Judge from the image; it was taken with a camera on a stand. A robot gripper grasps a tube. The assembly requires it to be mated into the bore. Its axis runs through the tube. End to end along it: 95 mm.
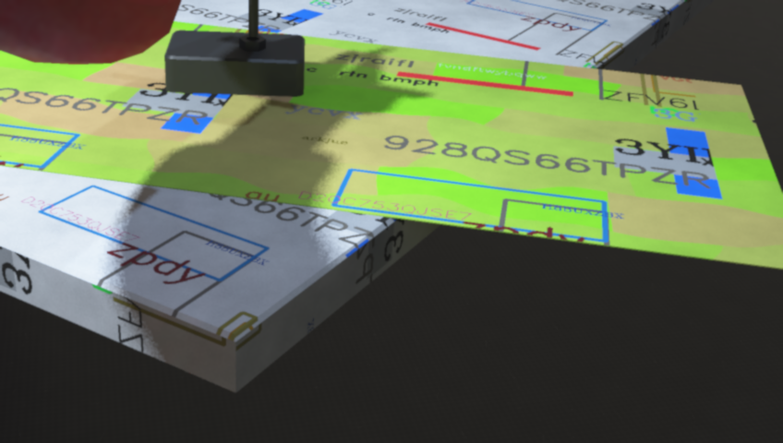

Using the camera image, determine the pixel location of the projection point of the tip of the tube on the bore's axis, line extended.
[252, 35]
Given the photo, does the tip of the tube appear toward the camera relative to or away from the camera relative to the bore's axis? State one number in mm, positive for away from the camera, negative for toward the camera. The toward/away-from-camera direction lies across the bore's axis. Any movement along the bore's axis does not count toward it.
0
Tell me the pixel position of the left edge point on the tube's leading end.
[248, 35]
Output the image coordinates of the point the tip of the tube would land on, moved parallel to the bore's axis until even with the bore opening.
[253, 38]
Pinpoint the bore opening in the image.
[252, 38]
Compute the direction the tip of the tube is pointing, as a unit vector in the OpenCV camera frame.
[-0.06, 0.88, 0.47]
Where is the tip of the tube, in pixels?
[253, 35]
